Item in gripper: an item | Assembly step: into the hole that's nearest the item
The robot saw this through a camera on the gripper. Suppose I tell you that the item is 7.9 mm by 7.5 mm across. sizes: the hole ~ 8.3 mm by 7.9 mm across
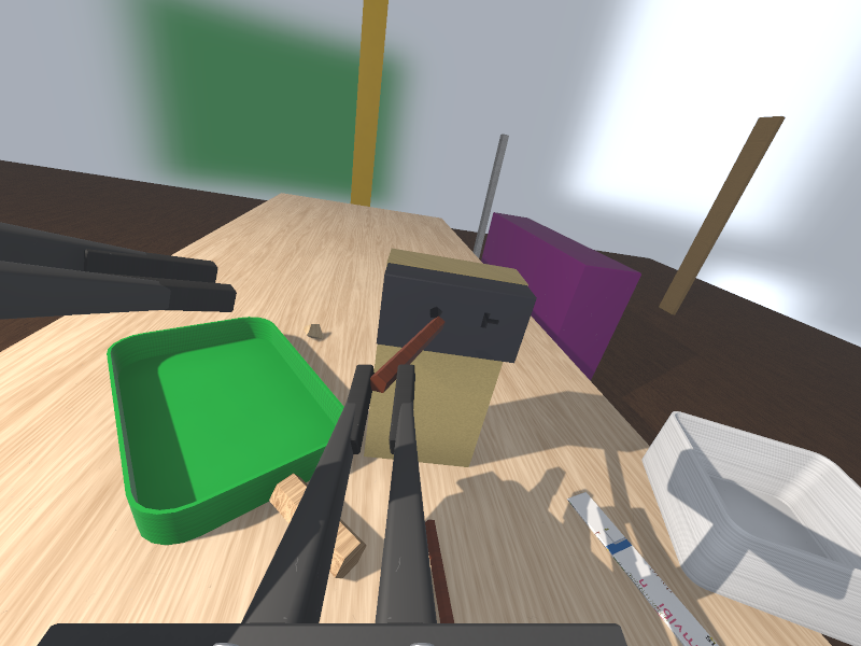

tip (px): (438, 322)
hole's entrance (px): (435, 312)
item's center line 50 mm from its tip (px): (401, 360)
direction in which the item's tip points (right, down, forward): [0.35, -0.33, 0.88]
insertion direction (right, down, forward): [-0.02, -0.46, 0.89]
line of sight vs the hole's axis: 25°
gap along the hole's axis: 13 mm
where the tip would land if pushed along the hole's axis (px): (437, 313)
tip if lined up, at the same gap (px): (436, 322)

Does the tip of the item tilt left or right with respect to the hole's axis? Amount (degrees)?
right, 21°

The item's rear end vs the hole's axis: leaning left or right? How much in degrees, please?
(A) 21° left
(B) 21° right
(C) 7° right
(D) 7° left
A

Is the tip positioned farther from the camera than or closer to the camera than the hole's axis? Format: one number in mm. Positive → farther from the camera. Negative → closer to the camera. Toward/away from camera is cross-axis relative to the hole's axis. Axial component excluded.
0

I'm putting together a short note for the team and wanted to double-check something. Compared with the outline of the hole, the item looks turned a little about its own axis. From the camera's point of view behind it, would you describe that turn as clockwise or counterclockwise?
Counterclockwise

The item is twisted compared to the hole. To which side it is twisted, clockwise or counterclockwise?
Counterclockwise

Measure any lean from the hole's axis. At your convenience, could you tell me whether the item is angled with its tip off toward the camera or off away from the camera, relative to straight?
Away

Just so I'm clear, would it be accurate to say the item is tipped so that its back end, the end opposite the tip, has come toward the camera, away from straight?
Yes
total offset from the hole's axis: 1 mm
